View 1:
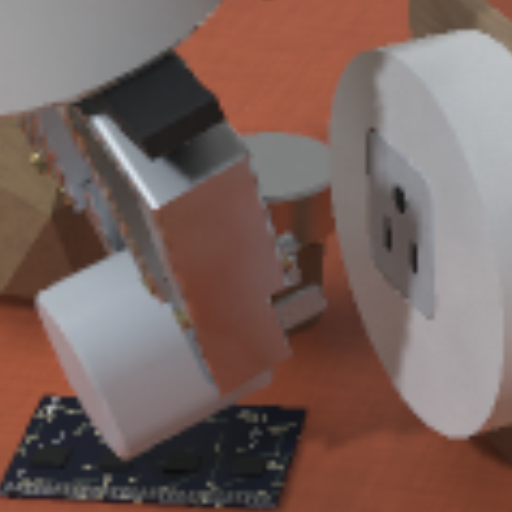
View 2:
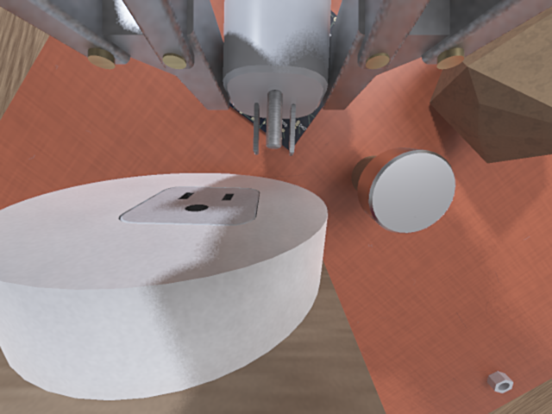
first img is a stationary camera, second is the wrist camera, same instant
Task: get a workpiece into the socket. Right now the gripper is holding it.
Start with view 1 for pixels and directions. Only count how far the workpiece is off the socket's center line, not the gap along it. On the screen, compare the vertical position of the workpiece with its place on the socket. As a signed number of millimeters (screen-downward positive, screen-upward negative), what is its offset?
+3 mm

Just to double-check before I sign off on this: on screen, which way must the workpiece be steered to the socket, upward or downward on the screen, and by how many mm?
Upward, 3 mm

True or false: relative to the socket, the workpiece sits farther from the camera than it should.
True

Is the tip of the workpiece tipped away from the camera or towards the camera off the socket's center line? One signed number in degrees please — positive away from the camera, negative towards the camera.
-8

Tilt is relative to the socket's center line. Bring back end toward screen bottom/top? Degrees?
Toward screen top, 13°

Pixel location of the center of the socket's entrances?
(400, 224)

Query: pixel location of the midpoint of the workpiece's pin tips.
(302, 262)

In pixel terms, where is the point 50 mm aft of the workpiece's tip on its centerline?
(87, 374)

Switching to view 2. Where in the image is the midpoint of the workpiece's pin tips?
(273, 151)

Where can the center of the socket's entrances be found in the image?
(202, 201)

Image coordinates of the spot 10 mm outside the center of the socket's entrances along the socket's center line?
(200, 166)

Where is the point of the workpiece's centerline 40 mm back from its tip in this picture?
(277, 27)

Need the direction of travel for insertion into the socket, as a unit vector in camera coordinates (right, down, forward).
[-0.04, 0.95, 0.32]

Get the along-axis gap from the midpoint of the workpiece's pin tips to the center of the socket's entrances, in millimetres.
13 mm

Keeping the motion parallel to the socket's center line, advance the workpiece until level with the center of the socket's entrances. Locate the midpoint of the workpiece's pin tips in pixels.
(272, 189)

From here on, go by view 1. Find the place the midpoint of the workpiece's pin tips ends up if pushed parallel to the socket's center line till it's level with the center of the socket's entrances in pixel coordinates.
(361, 248)

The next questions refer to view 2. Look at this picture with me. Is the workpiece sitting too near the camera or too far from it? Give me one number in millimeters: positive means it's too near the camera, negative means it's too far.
-13 mm

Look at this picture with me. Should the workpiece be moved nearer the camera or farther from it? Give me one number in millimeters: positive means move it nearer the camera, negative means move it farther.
+13 mm
